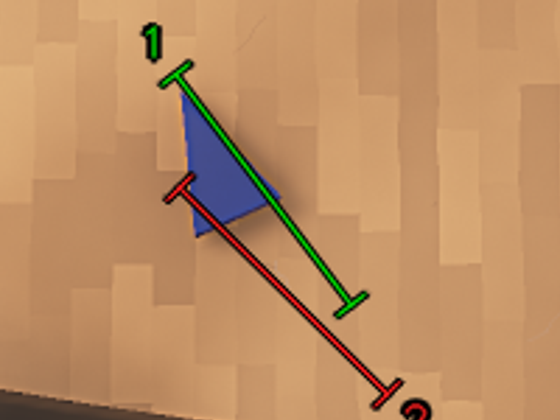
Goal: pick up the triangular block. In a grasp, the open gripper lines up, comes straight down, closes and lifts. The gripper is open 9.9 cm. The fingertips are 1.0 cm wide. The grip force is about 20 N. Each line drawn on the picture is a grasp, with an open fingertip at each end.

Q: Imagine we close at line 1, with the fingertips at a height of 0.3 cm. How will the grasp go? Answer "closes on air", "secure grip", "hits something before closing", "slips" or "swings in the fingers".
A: secure grip
